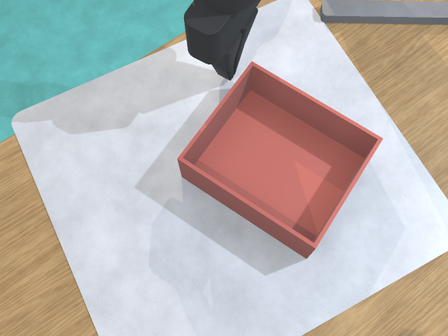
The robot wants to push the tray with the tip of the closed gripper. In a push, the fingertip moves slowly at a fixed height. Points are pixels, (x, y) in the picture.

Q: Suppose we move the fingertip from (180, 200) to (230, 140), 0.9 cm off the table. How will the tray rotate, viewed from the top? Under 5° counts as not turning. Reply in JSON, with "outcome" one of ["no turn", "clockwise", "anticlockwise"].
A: {"outcome": "clockwise"}
